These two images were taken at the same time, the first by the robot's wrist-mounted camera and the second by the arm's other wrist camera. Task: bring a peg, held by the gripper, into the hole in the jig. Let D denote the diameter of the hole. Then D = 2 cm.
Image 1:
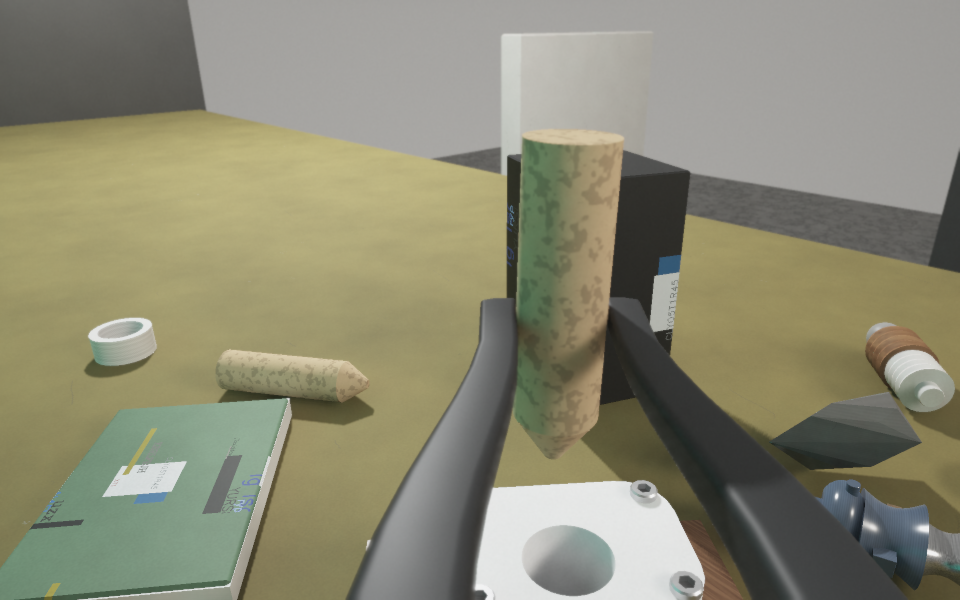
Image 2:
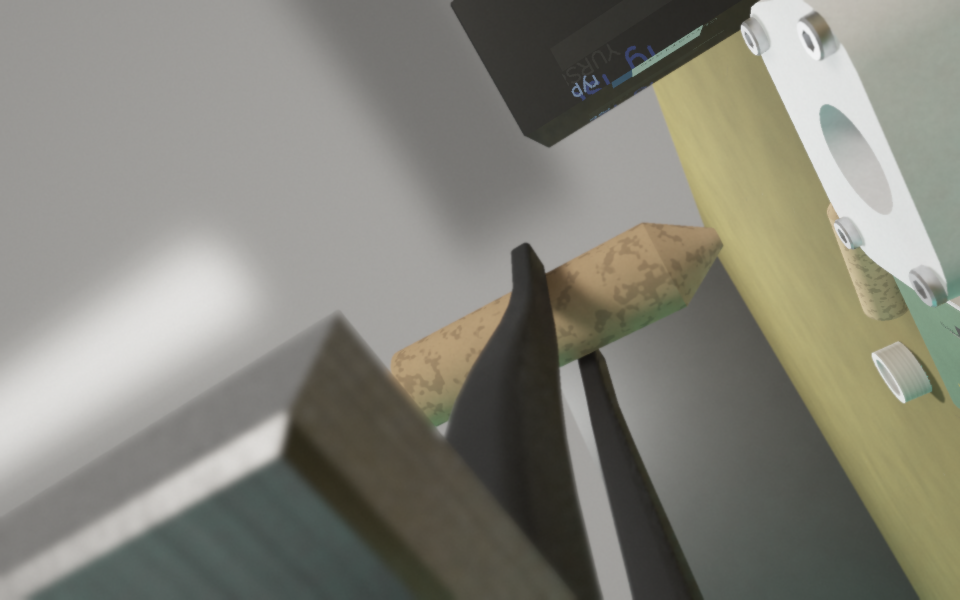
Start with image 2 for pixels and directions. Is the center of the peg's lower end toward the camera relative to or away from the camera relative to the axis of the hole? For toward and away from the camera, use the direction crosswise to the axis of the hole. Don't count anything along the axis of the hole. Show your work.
Image 2: leading end at (718, 236), hole at (854, 159)
Image 1: leading end at (552, 454), hole at (568, 558)
Let g be the gap along the axis, d the offset away from image 2's camera, and s the offset downward in image 2
s ≈ 0.7 mm
In image 2 it looks 23.7 mm out along the axis: 0.97 g + 0.26 d = 23.7
In image 1 it looks -4.3 mm across the axis (right is positive): -0.56 d - 0.83 s = -4.3
Solving: g = 22.7 mm, d = 6.6 mm
Answer: away
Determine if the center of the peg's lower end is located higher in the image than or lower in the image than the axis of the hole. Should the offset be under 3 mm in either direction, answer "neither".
neither
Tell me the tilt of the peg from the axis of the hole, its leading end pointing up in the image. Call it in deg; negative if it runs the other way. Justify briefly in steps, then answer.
Leading end at (718, 236)
50 mm back along its center line: (478, 357)
If it were straight, that would be at (481, 362)
The difference has a component of 5.4 px up in the image
At about 5.08 px/mm, that's 5.4 / 5.08 = 1.1 mm
Its rear end leans asin(1.1 / 50) = 1° that way, so its leading end points down in the image
Answer: -1
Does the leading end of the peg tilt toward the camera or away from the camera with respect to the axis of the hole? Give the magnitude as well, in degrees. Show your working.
If it were straight, the peg would be seen about 86° from end-on
It's seen about 86° from end-on
Its rear end leans 86 - 86 = 0°
Answer: 0°
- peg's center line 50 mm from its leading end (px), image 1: (567, 221)
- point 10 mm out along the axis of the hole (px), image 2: (792, 192)
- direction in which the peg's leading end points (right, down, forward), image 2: [0.85, -0.45, -0.27]
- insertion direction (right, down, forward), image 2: [0.84, -0.47, -0.28]
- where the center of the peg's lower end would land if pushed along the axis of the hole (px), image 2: (846, 169)
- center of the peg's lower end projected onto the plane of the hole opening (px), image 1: (549, 539)
